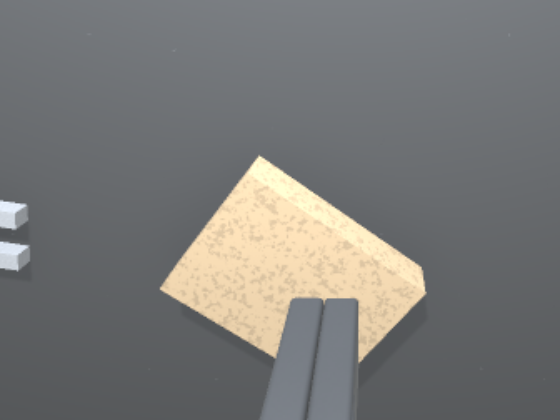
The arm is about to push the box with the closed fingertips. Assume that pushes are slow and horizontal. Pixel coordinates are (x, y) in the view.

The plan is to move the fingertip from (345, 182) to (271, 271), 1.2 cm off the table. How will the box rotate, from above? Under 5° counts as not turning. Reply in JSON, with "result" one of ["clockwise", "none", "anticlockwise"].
{"result": "anticlockwise"}
